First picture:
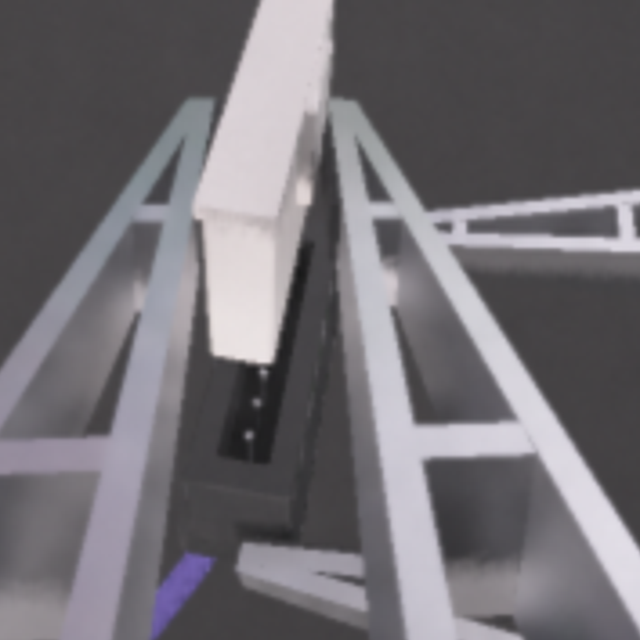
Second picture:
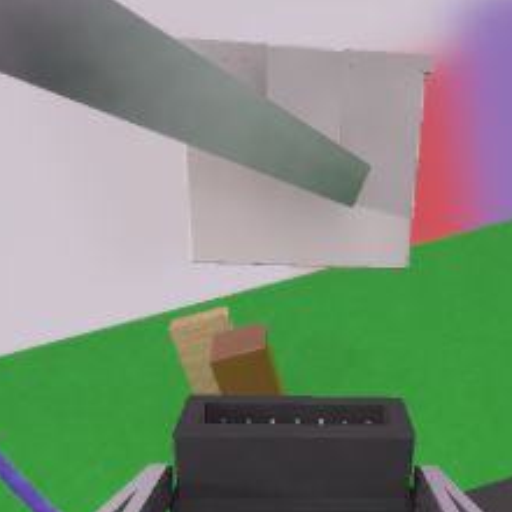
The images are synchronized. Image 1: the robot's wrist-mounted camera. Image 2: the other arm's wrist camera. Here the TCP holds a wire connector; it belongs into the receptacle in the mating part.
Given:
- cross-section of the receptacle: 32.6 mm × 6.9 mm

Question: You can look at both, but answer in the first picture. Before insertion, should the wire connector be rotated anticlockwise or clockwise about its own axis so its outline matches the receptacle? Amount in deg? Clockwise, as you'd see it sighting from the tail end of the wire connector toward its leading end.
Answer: 0°
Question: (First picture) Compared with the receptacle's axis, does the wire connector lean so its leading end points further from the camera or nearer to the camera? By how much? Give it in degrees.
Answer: 0°
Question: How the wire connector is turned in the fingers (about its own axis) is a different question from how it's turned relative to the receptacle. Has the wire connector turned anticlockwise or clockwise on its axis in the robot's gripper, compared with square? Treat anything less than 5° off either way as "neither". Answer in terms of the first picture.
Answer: Clockwise
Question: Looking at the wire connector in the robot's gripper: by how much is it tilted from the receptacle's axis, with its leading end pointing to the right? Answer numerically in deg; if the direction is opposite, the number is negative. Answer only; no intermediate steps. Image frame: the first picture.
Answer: 0
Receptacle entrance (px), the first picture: (270, 337)
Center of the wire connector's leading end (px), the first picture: (273, 229)
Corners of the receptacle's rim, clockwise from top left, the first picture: (271, 233), (315, 240), (269, 465), (215, 456)
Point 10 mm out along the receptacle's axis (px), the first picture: (271, 301)
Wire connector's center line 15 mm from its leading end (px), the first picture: (275, 152)
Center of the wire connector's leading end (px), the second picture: (301, 261)
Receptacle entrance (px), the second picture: (297, 413)
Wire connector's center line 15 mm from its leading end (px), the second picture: (302, 158)
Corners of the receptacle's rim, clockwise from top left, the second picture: (204, 403), (387, 405), (392, 425), (197, 423)
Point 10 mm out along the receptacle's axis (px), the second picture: (298, 361)
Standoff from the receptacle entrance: 27 mm
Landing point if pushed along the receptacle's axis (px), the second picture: (297, 413)
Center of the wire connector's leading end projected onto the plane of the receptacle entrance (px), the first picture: (270, 337)
